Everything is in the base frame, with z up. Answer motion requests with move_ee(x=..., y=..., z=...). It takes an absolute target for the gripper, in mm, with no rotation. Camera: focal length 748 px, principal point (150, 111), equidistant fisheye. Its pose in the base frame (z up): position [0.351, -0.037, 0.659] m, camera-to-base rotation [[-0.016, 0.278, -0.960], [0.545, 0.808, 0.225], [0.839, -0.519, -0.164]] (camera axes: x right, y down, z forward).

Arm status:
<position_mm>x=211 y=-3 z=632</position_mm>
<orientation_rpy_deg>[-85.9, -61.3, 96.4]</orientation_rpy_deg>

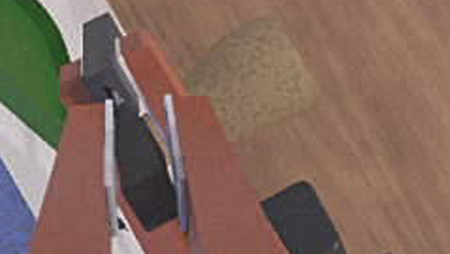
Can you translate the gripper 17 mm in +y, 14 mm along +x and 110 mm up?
move_ee(x=225, y=14, z=742)
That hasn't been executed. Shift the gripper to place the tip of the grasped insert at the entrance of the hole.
move_ee(x=207, y=-4, z=630)
